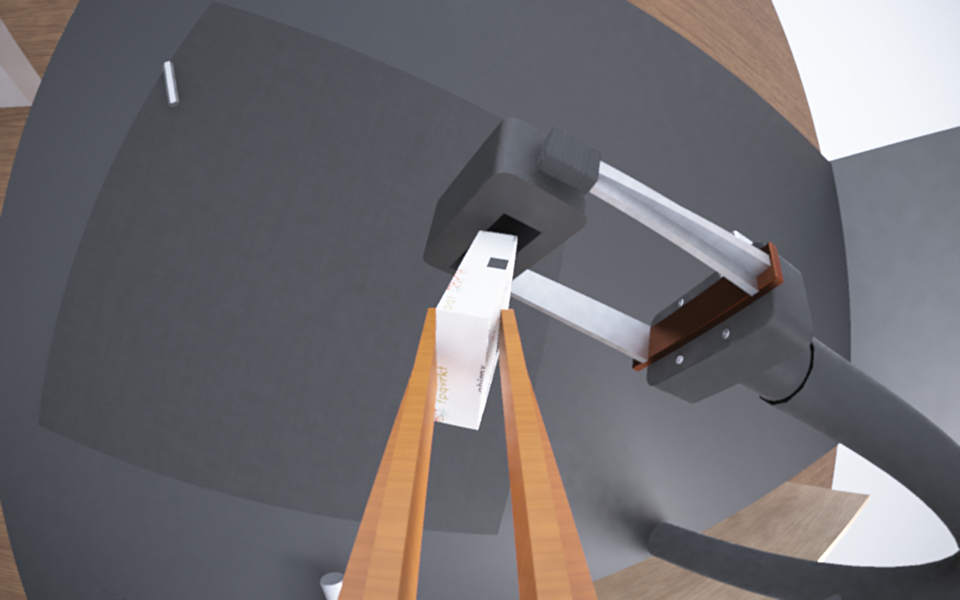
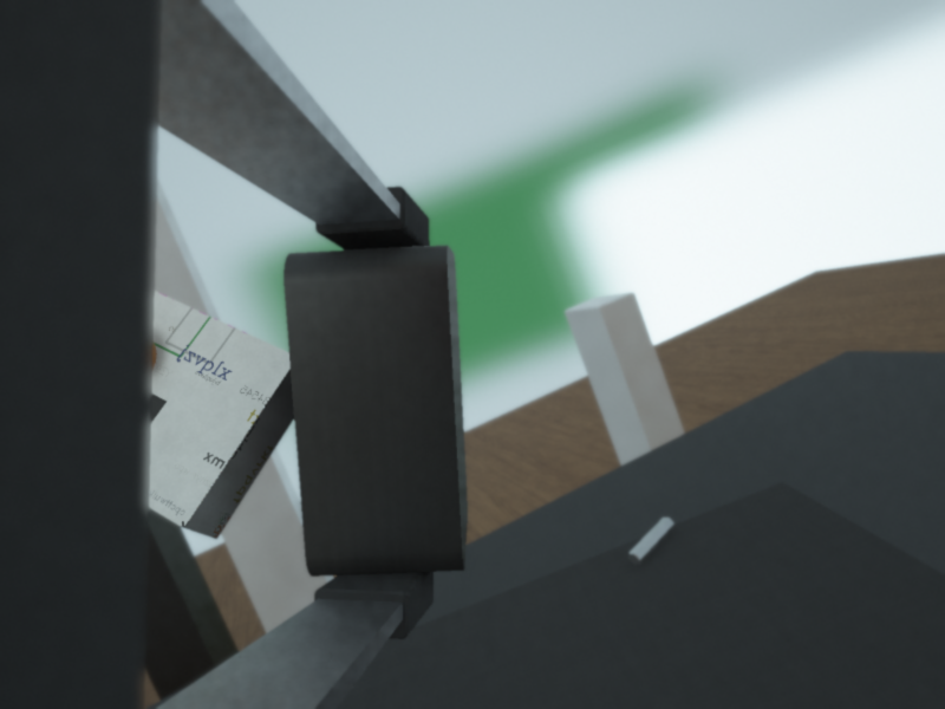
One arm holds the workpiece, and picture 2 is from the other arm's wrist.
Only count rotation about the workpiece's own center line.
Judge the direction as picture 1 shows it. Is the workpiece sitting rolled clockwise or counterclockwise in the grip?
clockwise
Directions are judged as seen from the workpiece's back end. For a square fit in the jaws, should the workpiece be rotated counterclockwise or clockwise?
counterclockwise
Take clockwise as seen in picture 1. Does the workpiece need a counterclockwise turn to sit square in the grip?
yes
